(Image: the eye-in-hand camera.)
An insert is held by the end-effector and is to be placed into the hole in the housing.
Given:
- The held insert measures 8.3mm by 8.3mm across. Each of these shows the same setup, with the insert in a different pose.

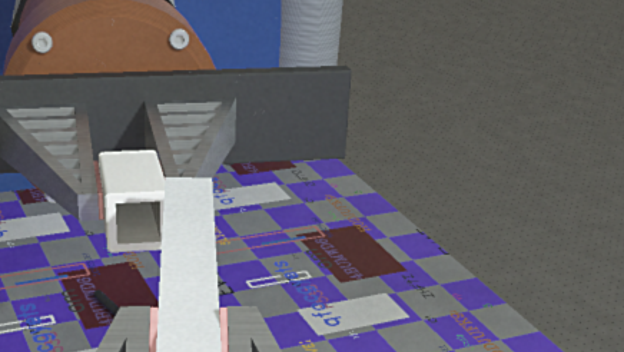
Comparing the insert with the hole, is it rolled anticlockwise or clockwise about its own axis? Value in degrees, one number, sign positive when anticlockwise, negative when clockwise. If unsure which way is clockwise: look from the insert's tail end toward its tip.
0
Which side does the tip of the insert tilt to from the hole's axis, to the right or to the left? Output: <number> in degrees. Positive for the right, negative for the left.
8
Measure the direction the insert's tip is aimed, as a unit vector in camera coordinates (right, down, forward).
[-0.03, -0.51, 0.86]

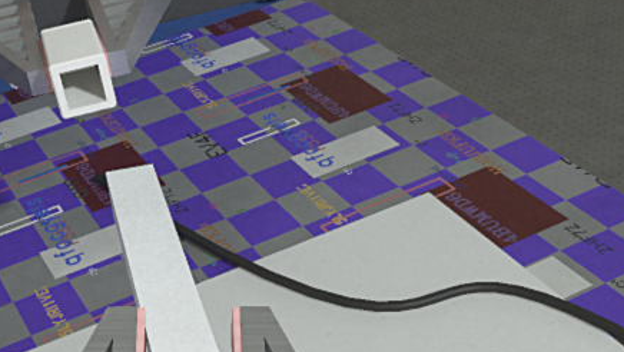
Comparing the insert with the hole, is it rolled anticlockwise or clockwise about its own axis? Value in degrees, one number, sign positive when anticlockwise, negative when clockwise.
-4
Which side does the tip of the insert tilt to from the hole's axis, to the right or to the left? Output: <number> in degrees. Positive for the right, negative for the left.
1
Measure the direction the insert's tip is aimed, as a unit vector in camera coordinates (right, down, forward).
[-0.21, -0.55, 0.81]

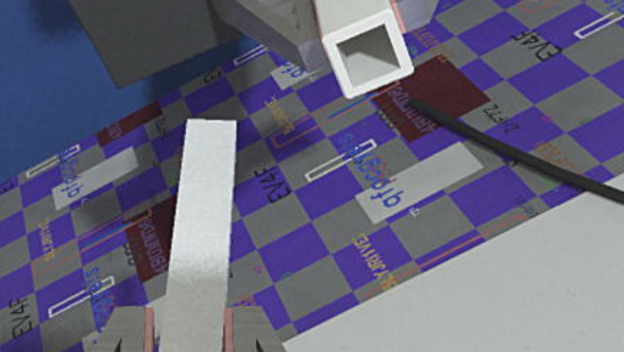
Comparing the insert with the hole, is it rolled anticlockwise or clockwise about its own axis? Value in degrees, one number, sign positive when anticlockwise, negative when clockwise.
-26
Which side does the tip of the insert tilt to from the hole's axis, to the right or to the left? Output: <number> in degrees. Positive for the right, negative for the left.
3
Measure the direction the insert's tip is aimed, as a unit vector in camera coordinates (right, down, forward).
[0.04, -0.71, 0.70]
